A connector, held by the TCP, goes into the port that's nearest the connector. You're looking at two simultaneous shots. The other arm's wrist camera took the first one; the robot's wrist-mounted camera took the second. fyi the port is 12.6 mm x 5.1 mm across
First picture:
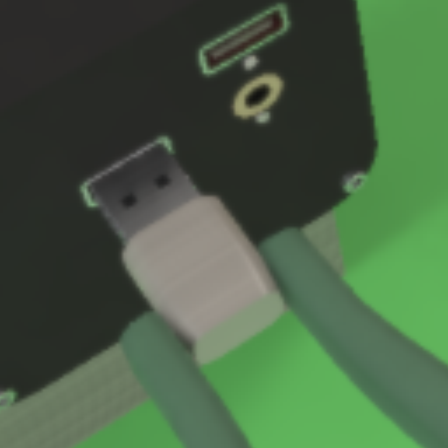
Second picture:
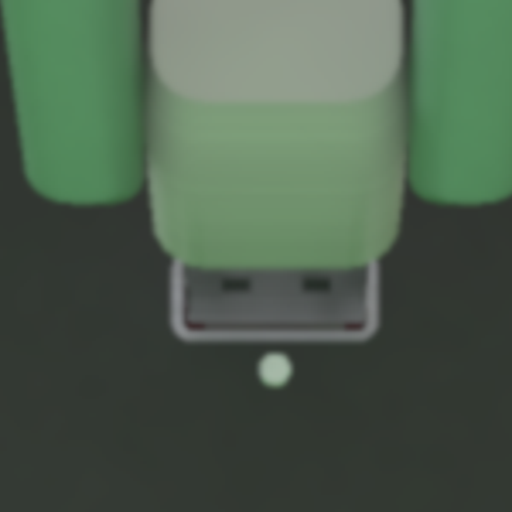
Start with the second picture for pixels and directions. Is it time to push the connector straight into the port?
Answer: Yes. It's lined up and straight, so slide it straight in.
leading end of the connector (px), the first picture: (129, 171)
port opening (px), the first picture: (128, 171)
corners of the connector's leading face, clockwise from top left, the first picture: (88, 185), (163, 141), (168, 158), (95, 202)
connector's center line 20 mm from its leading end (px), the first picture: (200, 272)
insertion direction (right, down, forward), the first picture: [-0.57, -0.63, 0.52]
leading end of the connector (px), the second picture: (276, 292)
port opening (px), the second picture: (275, 295)
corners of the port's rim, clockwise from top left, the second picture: (182, 259), (367, 259), (367, 331), (182, 331)
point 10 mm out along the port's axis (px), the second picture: (274, 221)
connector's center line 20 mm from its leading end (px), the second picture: (276, 132)
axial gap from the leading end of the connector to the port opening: 0.1 mm
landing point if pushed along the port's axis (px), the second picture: (276, 293)
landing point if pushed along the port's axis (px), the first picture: (128, 171)
